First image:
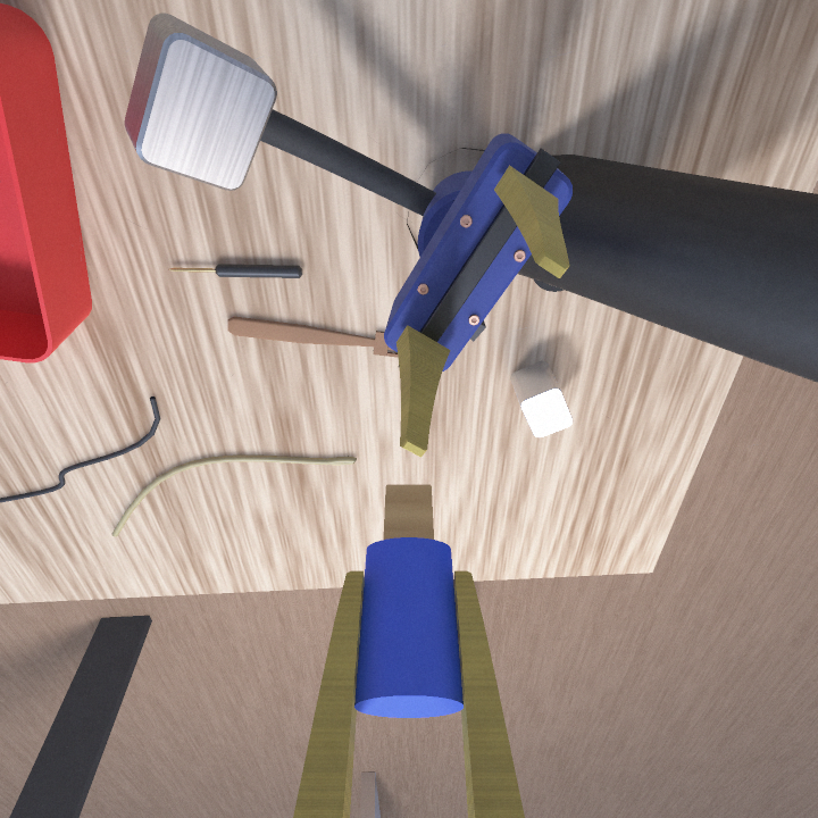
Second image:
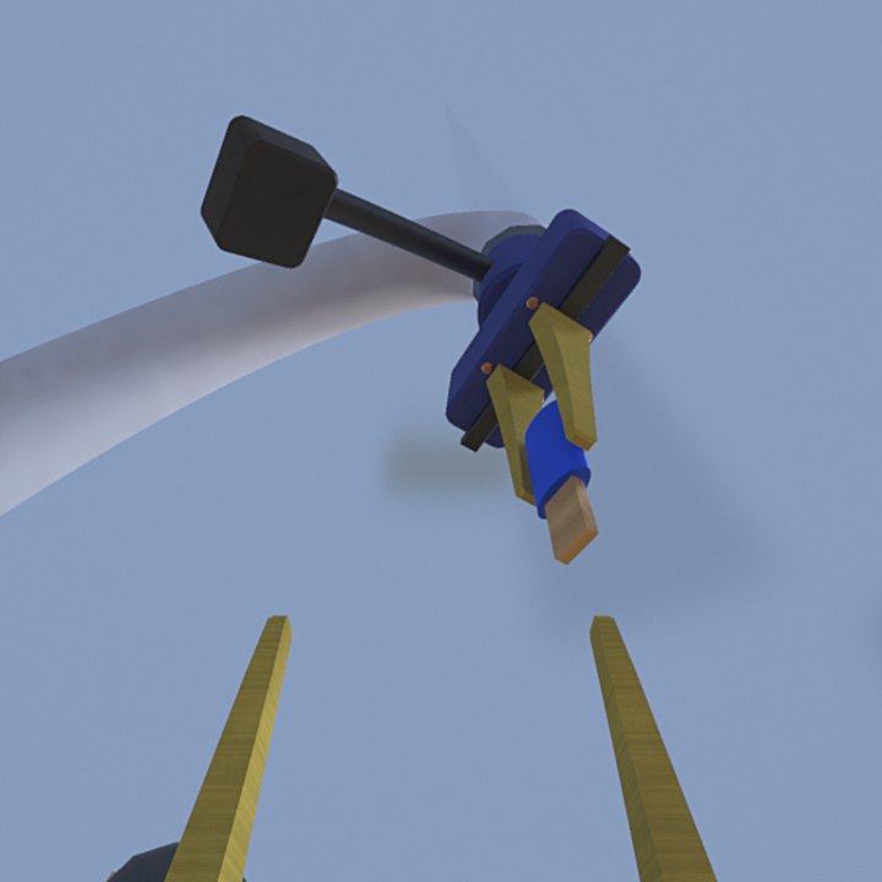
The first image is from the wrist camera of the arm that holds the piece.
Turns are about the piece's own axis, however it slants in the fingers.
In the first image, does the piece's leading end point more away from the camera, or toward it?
away
